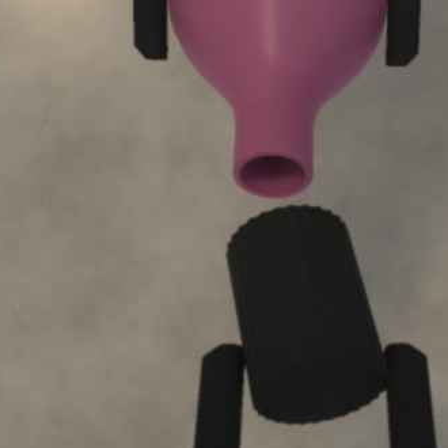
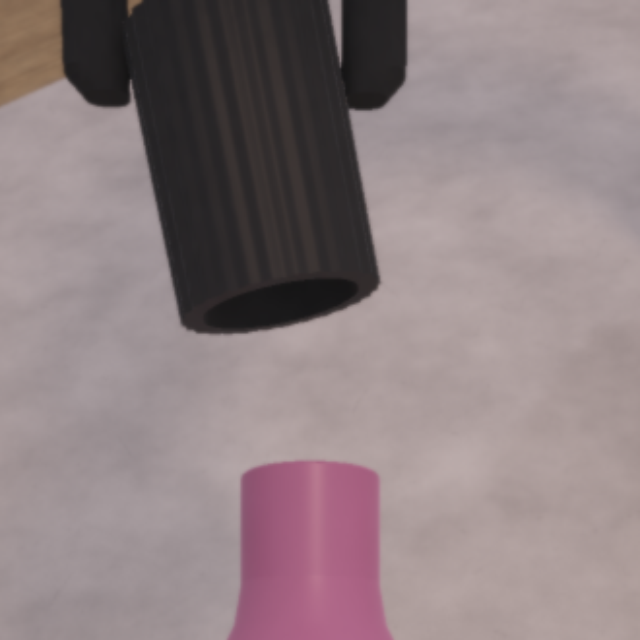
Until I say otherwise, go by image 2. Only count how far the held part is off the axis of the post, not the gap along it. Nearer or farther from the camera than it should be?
nearer

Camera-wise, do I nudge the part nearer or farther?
farther

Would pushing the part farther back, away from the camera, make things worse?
No

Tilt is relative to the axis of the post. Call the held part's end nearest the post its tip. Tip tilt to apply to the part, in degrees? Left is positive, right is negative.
+11.4°

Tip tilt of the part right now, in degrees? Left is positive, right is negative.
-11.4°

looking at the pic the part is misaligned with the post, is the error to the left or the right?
to the left

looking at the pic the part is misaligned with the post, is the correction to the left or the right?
to the right

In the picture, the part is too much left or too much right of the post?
Too much left

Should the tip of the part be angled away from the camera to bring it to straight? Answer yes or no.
no

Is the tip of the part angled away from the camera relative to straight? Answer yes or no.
yes

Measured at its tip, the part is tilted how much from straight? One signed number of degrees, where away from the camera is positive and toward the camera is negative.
+7.1°
